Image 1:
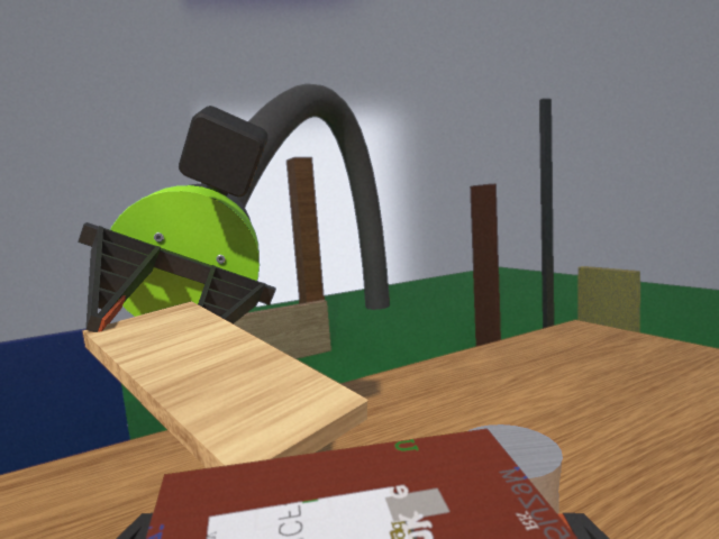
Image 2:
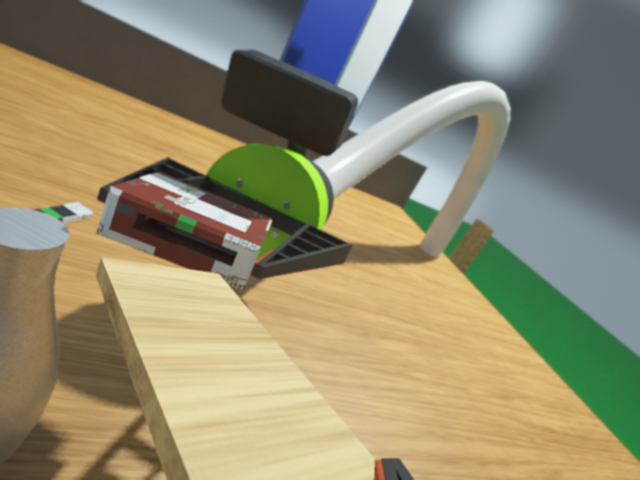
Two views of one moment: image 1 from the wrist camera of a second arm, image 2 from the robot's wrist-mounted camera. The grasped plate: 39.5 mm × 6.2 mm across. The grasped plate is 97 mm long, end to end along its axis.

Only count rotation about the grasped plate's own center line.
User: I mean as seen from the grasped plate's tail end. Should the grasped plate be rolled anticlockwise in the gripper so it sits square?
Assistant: Yes
